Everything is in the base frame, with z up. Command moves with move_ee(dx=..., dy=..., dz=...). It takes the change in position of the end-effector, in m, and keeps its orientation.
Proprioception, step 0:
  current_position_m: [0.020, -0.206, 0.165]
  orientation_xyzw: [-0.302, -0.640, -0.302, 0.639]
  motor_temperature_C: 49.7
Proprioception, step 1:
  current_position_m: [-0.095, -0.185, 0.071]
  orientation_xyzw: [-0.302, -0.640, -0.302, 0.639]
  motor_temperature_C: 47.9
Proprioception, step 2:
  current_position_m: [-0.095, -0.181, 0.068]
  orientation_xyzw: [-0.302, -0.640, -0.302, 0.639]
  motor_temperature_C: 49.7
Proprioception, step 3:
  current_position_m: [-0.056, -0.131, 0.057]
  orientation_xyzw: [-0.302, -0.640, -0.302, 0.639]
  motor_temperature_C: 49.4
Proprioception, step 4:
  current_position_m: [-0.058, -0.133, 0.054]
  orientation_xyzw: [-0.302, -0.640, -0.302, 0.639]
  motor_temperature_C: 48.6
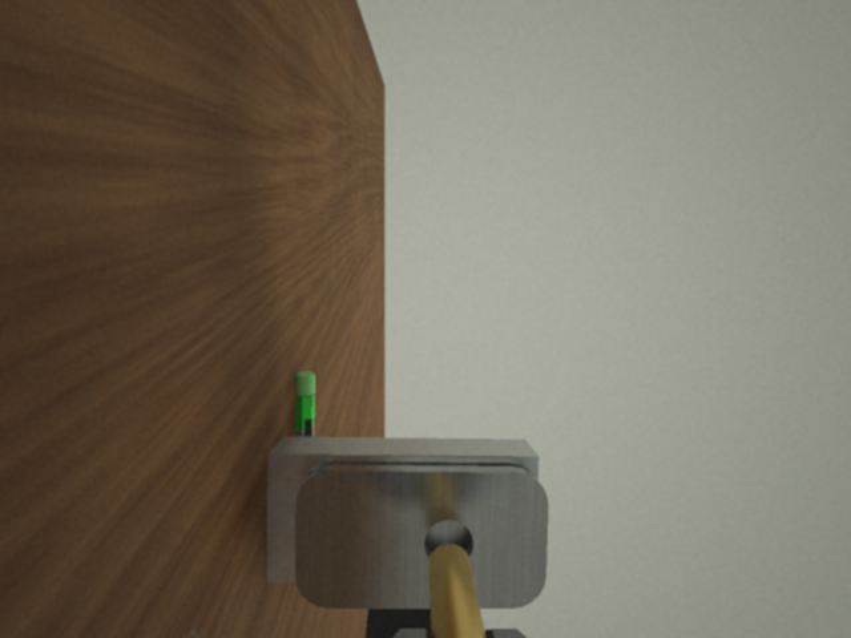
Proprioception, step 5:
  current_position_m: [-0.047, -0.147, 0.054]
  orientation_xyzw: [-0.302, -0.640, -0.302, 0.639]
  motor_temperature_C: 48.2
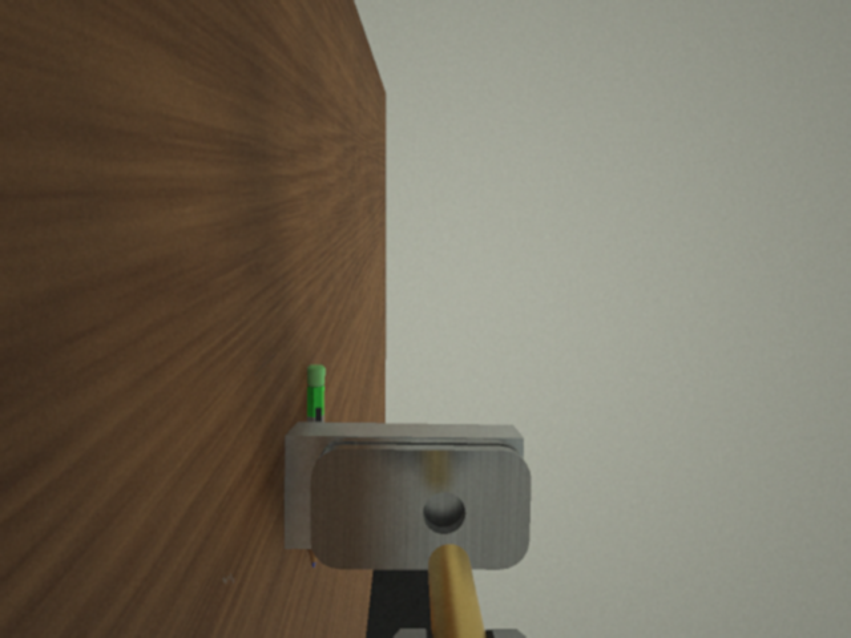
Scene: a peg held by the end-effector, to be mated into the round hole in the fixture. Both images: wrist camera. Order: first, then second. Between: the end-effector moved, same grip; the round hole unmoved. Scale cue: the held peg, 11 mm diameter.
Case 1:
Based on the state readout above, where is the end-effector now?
[-0.047, -0.147, 0.054]
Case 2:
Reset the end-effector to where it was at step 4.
move_ee(dx=-0.011, dy=0.014, dz=0.000)
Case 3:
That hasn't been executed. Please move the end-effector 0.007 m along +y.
move_ee(dx=0.000, dy=0.007, dz=0.000)
